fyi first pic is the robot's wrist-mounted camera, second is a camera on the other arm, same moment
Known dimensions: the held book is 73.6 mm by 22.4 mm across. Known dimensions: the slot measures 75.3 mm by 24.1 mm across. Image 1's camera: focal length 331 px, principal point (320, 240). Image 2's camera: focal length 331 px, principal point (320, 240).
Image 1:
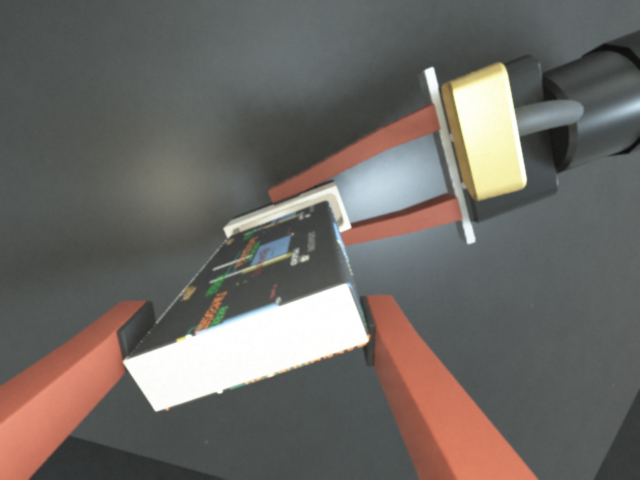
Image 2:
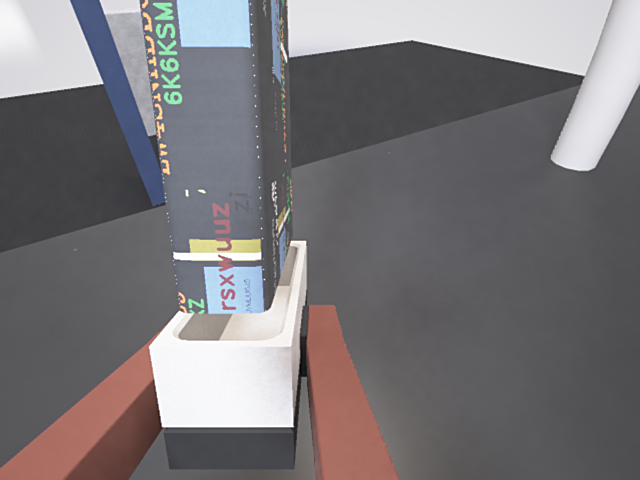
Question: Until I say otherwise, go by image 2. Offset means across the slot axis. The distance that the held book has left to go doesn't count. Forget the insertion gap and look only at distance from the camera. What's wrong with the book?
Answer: Too far from the camera.
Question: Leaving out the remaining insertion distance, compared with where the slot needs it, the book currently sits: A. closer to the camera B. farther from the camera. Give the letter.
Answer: B
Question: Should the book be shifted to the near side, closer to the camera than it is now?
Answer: Yes
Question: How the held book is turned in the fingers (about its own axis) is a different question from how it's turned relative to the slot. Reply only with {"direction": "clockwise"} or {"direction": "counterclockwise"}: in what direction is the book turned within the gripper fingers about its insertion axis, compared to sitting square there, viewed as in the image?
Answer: {"direction": "counterclockwise"}
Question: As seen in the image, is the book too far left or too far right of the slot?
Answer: Too far left
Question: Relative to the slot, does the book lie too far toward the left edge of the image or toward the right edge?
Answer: It lies too far toward the left edge.
